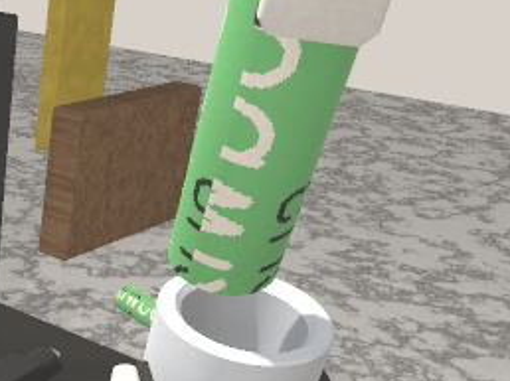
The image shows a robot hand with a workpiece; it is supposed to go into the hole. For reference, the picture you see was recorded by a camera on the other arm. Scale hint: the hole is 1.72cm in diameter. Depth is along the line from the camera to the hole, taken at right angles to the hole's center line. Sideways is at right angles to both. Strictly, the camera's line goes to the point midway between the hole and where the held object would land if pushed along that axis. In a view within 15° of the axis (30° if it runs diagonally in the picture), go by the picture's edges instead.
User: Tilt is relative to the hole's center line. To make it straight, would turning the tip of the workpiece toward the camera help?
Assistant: Yes
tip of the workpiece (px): (221, 261)
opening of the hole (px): (245, 311)
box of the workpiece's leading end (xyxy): [167, 227, 276, 297]
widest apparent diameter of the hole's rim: 131 px
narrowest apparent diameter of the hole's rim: 65 px
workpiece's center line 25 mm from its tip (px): (271, 95)
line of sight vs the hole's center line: 59 deg

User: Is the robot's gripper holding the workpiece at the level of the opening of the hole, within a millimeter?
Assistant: no
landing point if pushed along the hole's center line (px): (209, 303)
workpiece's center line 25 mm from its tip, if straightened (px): (273, 77)
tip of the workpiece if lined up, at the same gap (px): (258, 268)
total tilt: 11 deg
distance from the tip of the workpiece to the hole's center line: 0.48 cm
